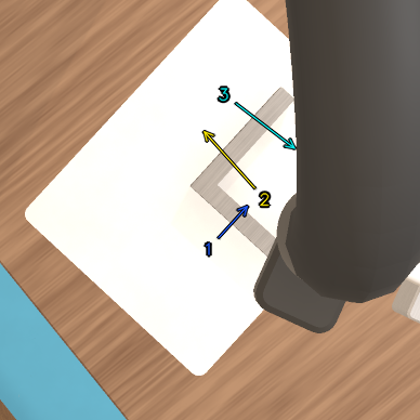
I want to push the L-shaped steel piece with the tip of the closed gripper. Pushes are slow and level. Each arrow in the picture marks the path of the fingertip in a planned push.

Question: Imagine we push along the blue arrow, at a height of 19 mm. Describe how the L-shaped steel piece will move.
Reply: It slides, and turns counterclockwise by about 15° (seen from above).
